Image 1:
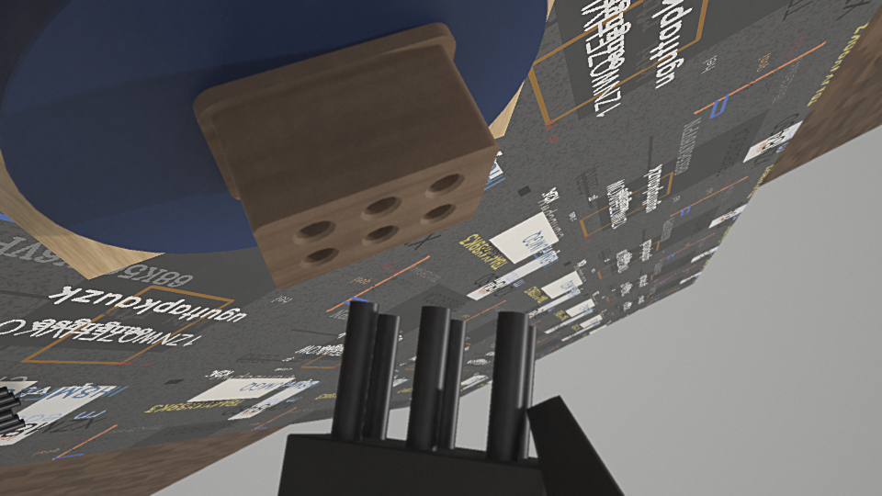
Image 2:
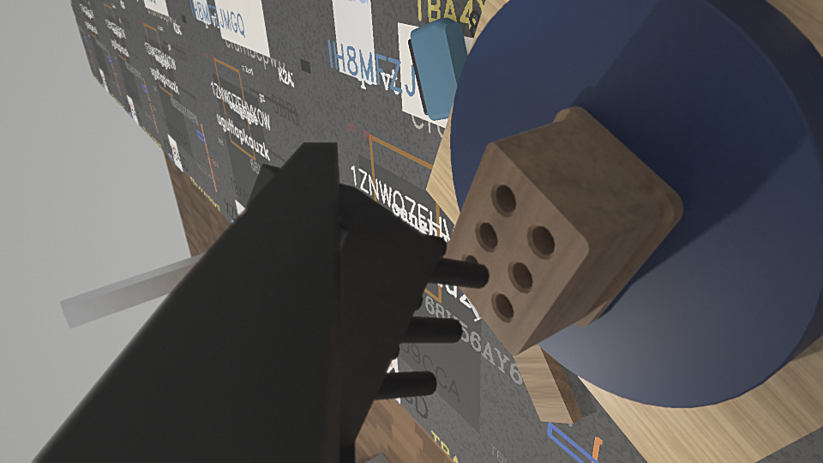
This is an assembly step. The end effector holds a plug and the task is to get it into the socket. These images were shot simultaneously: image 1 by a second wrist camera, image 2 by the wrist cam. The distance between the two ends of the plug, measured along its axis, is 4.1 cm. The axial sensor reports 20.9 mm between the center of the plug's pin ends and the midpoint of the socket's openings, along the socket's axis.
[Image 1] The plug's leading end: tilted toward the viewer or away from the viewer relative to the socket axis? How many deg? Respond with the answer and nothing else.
toward, 2°
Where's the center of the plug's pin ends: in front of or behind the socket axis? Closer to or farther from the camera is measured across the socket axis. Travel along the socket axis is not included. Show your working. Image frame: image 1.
Image 1: leading end at (445, 315), socket at (380, 223)
Image 2: leading end at (433, 314), socket at (502, 256)
Let g be the gap along the axis, d the offset away from image 1's camera, and s the offset to the right in image 1
s ≈ 3.6 mm
In image 1 it looks 18.1 mm out along the axis: 0.93 g + 0.37 d - 0.01 s = 18.1
In image 2 it looks 5.0 mm across the axis (down is positive): -0.81 d + 0.59 s = 5.0
Solving: g = 20.9 mm, d = -3.6 mm
Answer: in front
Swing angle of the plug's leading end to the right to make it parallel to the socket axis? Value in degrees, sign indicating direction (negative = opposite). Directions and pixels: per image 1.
-31
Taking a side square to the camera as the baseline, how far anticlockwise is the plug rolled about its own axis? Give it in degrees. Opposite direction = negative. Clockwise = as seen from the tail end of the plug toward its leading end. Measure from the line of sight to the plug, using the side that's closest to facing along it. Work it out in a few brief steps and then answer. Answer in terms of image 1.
Across its leading end, its midline runs from (368, 309) to (529, 321)
Square to the camera, that would run from (363, 306) to (528, 324)
So it's rolled about 14° anticlockwise
Answer: 14
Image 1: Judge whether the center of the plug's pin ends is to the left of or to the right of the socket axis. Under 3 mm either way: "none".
right
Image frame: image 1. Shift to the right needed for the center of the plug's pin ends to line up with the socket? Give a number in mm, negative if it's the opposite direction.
-3.6
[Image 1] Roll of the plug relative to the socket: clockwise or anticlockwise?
anticlockwise
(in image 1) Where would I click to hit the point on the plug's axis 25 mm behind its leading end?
(428, 475)
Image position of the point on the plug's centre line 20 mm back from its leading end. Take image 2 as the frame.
(358, 310)
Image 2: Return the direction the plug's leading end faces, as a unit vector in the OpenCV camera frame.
[0.69, 0.14, 0.71]
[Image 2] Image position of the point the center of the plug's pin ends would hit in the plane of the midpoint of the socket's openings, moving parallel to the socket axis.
(510, 278)
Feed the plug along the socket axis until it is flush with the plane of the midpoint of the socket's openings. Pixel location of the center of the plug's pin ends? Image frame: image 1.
(396, 207)
